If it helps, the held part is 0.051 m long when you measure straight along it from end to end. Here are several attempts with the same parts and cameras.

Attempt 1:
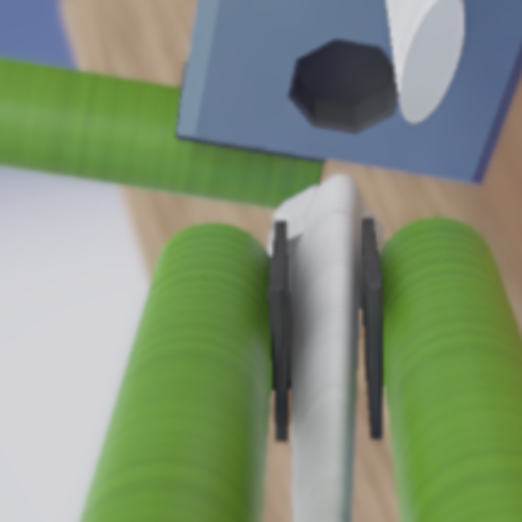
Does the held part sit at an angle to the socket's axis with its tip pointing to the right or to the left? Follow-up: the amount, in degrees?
0.0°

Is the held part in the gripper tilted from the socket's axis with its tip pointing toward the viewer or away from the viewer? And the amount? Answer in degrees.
0.0°

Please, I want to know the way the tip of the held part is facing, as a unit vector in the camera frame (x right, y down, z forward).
[0.00, -0.70, 0.71]

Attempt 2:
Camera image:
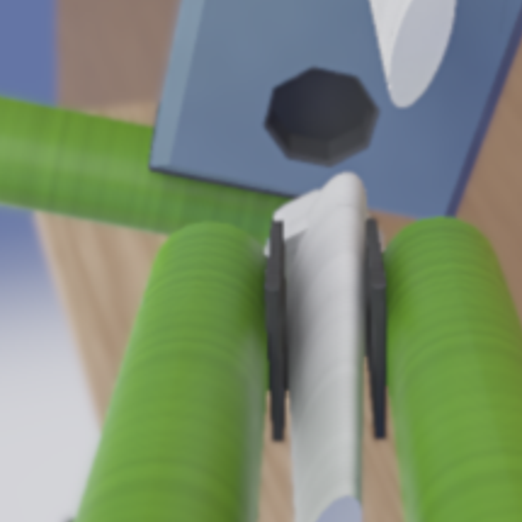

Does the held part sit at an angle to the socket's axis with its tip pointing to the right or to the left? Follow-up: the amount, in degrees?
right, 0.2°

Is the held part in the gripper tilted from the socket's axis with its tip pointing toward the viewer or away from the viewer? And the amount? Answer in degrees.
0.0°

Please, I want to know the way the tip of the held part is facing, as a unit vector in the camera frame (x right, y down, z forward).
[-0.01, -0.62, 0.78]

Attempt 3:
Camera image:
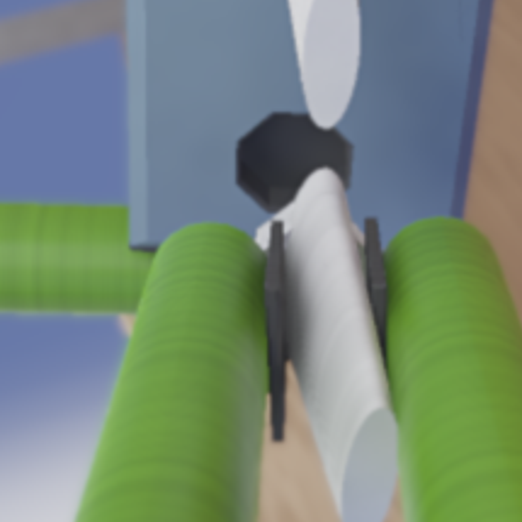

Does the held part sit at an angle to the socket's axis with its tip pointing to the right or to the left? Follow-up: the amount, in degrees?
left, 4.8°

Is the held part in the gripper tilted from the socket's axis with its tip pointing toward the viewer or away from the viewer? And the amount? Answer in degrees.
away, 8.2°

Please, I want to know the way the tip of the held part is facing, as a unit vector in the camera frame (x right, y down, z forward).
[-0.13, -0.45, 0.89]

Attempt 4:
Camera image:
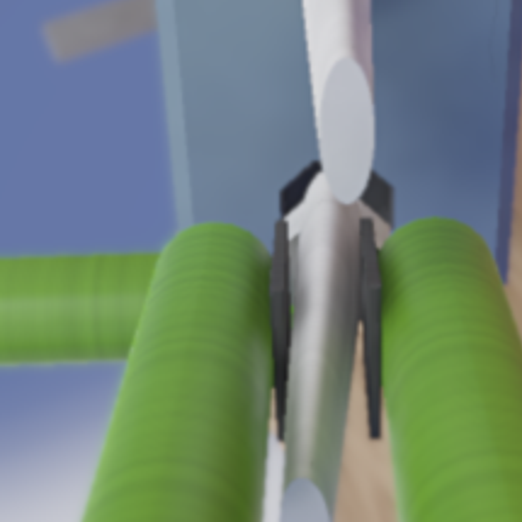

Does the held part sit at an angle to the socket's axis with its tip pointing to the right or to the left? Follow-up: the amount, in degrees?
right, 4.8°

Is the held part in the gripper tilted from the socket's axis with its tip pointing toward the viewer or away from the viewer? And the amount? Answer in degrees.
away, 0.3°

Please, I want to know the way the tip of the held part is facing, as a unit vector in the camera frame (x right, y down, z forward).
[0.06, -0.59, 0.81]

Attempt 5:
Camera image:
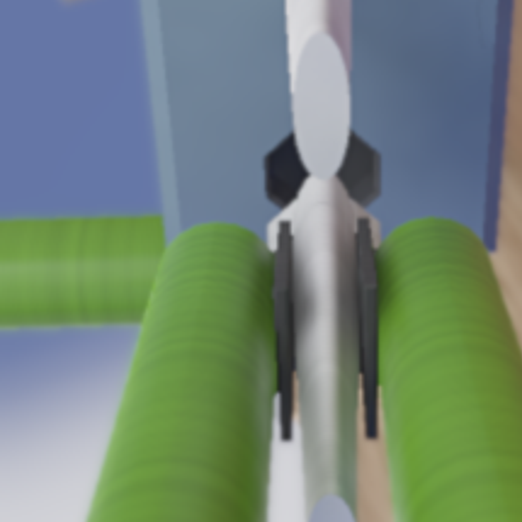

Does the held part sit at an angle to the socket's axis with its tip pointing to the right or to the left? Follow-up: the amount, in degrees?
0.0°

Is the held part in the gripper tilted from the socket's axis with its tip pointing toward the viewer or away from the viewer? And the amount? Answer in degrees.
0.0°

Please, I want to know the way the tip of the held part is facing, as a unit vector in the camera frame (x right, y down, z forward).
[-0.02, -0.62, 0.78]

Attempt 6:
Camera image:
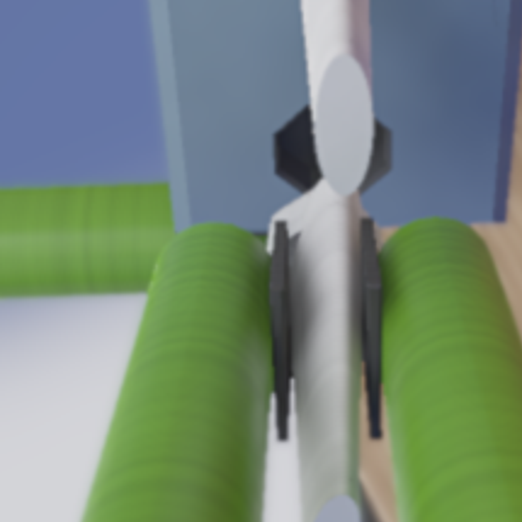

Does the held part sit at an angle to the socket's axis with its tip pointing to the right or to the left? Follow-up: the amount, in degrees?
right, 0.6°

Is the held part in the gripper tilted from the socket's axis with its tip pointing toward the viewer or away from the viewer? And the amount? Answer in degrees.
away, 4.6°

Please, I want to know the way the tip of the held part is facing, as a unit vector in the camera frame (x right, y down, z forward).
[-0.02, -0.62, 0.78]

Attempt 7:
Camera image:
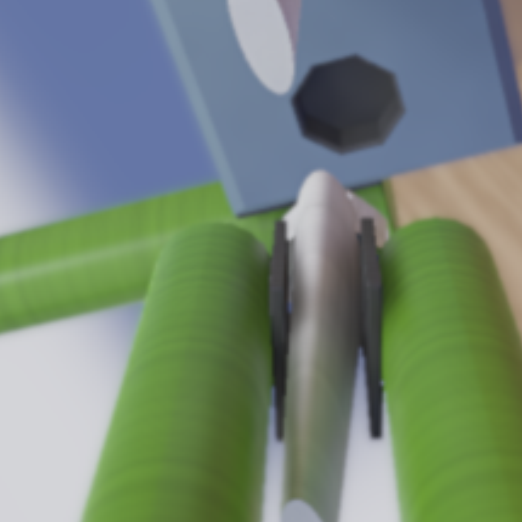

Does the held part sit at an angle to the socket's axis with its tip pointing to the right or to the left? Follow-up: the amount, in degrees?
right, 4.2°

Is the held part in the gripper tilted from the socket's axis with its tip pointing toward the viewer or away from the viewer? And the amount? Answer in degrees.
toward, 0.8°

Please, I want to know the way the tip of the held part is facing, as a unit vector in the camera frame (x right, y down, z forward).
[0.05, -0.64, 0.77]
